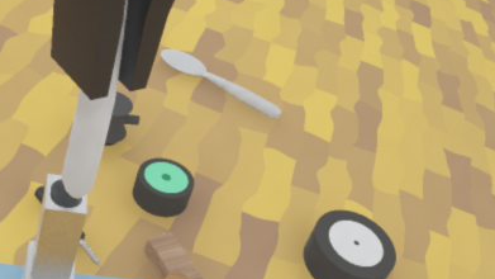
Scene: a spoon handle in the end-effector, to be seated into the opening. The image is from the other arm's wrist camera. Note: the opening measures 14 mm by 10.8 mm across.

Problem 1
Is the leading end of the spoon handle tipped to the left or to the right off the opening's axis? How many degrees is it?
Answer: 1° left

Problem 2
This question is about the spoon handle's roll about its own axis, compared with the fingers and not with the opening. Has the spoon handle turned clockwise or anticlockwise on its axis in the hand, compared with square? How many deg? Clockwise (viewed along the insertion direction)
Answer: 4° anticlockwise

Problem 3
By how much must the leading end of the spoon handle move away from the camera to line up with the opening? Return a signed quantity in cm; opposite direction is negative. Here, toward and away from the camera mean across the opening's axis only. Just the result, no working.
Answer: 0.46

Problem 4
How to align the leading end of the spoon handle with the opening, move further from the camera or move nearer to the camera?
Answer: further

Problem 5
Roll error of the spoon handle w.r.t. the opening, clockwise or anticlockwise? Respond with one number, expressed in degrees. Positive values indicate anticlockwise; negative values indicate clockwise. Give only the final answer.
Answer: 35

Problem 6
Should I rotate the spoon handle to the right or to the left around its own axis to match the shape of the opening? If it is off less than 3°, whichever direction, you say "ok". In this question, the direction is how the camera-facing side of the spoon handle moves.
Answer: left

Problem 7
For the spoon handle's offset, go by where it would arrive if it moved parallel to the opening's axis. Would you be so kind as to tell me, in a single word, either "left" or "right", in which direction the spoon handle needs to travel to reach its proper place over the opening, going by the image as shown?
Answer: left

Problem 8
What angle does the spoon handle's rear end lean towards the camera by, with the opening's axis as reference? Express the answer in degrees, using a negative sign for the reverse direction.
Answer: -5

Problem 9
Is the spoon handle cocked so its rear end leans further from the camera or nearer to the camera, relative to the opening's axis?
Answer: further
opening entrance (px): [66, 193]
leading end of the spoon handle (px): [74, 191]
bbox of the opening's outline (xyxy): [50, 178, 82, 208]
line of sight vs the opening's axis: 48°

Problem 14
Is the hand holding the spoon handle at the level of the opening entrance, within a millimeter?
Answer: no
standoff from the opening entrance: 0.58 cm
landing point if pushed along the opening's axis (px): [71, 204]
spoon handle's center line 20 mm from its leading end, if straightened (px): [85, 142]
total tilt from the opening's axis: 5°
